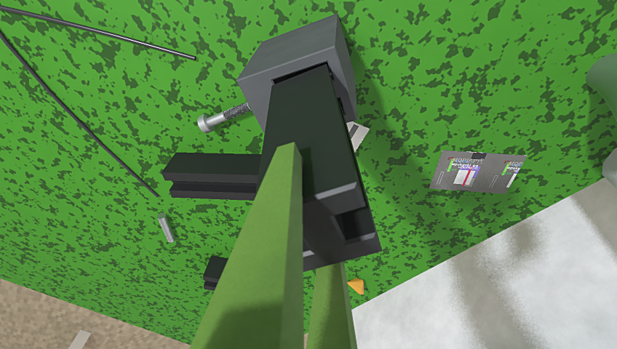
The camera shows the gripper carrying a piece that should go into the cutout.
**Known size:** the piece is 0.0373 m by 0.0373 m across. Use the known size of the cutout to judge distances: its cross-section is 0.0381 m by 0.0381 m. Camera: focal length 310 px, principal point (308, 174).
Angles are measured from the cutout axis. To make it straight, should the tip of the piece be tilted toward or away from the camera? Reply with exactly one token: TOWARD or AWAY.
TOWARD

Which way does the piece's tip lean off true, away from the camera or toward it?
Away

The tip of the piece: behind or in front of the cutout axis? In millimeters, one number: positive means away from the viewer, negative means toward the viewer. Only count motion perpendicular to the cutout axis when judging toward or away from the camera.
0.1
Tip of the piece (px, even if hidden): (309, 99)
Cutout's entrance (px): (309, 97)
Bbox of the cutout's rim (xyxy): [273, 64, 343, 126]
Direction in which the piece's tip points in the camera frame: [-0.04, -0.61, 0.79]
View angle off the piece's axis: 24°
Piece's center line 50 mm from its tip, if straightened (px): (301, 140)
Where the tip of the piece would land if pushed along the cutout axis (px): (309, 98)
